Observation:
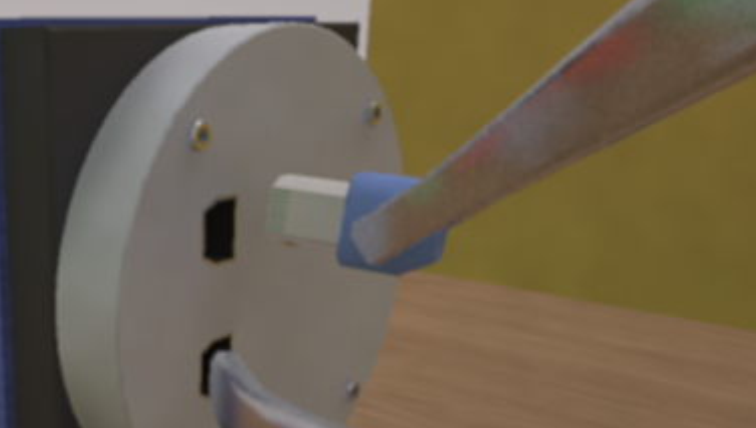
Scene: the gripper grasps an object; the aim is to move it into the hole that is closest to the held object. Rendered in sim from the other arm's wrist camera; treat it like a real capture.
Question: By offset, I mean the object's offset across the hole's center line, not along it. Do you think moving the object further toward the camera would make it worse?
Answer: No

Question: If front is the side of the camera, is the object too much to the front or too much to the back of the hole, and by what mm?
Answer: Too much to the back, 6.2 mm.

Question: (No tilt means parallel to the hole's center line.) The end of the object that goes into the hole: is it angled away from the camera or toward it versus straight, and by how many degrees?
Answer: Toward the camera, 15°

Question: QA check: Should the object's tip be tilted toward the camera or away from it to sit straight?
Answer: The tip should be tilted 15° away from the camera.

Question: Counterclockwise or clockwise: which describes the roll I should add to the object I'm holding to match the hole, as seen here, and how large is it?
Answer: Counterclockwise, 6°.

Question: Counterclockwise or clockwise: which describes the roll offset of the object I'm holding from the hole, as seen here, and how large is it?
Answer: Clockwise, 6°.

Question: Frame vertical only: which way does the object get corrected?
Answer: Toward the bottom

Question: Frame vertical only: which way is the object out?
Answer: Toward the top

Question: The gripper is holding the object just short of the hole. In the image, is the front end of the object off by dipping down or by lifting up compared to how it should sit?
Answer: up
